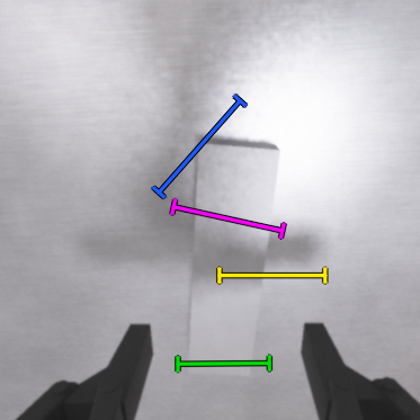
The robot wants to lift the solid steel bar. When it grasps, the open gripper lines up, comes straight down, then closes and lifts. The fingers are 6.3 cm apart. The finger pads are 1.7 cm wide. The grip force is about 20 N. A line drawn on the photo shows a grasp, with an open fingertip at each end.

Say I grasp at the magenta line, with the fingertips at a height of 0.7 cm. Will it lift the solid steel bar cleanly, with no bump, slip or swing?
No
